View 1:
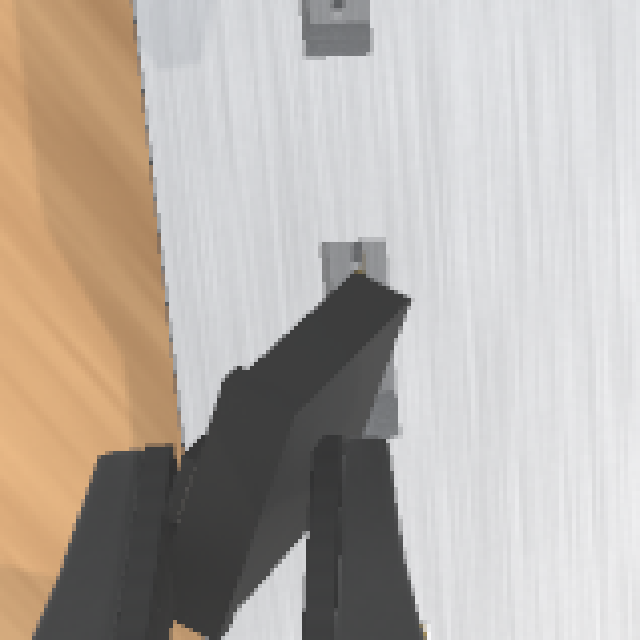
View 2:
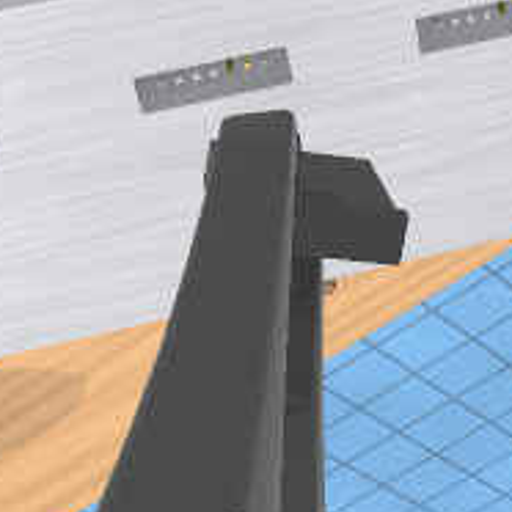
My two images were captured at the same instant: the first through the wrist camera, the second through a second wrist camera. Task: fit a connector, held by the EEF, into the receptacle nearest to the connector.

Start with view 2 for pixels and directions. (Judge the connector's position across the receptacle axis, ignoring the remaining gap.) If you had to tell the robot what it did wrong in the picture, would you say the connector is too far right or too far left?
I'd say it's too far right.
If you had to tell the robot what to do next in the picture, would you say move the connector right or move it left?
I'd say move it left.
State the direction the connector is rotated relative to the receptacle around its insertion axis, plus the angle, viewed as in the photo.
clockwise, 22°
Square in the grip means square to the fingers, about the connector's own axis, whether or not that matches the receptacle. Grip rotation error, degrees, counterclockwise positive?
-22°
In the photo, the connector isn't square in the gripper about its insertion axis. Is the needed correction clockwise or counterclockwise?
Counterclockwise
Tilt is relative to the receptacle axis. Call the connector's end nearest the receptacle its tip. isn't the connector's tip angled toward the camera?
no
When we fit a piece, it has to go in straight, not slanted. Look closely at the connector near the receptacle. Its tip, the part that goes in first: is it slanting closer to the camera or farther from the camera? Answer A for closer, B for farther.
B
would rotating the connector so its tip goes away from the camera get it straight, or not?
no
